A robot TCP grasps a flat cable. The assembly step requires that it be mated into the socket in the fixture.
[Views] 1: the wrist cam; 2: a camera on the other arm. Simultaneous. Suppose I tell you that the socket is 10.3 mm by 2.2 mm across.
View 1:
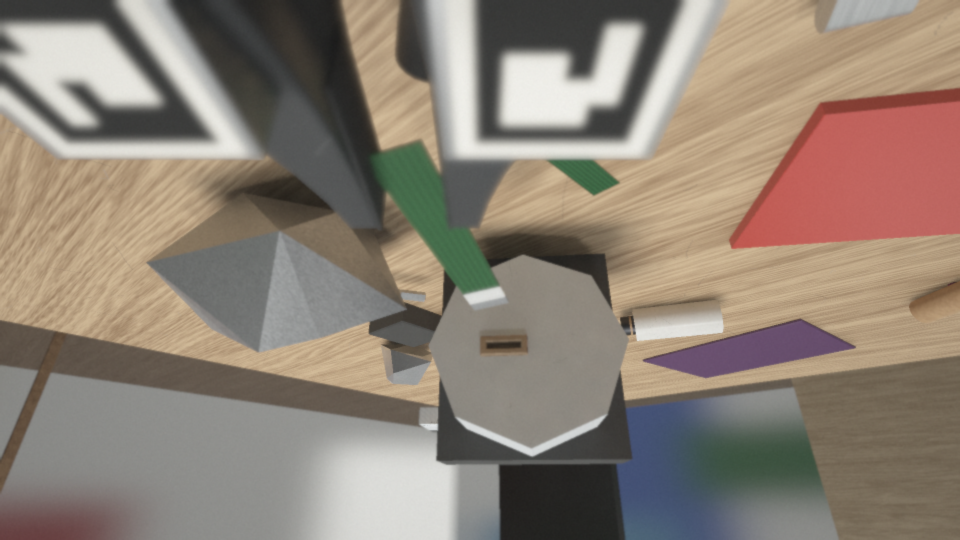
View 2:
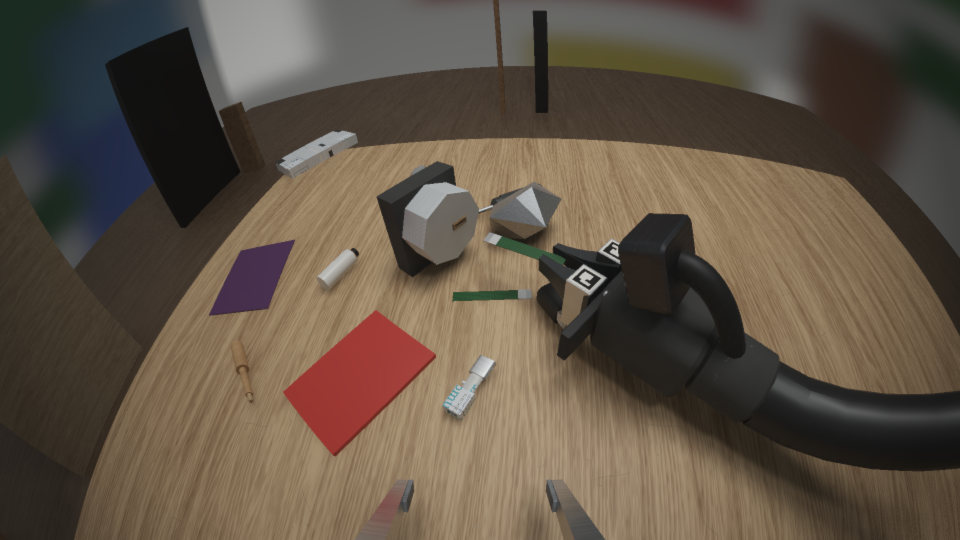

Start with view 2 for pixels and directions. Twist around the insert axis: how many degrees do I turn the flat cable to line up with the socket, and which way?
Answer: 7°, clockwise
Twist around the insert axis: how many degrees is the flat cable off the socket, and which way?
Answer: 7°, counterclockwise
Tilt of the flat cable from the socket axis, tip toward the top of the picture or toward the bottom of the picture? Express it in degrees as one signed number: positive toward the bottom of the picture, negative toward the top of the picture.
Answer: 6
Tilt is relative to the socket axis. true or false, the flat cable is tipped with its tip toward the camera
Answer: true
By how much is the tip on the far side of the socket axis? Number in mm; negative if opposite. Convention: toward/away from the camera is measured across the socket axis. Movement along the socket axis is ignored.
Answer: 3.1
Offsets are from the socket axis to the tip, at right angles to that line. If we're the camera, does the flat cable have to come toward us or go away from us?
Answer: toward us
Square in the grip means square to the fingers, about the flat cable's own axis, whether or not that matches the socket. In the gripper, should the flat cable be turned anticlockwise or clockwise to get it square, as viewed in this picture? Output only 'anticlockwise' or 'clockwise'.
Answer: clockwise
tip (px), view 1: (491, 305)
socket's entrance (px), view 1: (503, 344)
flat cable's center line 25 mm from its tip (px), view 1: (462, 260)
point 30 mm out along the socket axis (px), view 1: (495, 306)
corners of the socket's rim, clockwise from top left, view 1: (486, 341), (520, 340), (521, 347), (486, 348)
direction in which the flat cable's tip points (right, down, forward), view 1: [0.25, 0.42, 0.87]
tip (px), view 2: (486, 236)
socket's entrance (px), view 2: (460, 223)
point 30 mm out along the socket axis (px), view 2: (491, 237)
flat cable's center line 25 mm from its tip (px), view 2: (517, 247)
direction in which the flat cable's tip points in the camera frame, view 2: [-0.84, -0.33, 0.43]
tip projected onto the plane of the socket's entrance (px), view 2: (462, 225)
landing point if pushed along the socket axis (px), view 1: (498, 335)
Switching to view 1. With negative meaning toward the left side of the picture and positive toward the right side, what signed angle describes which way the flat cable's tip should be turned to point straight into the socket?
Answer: -8°
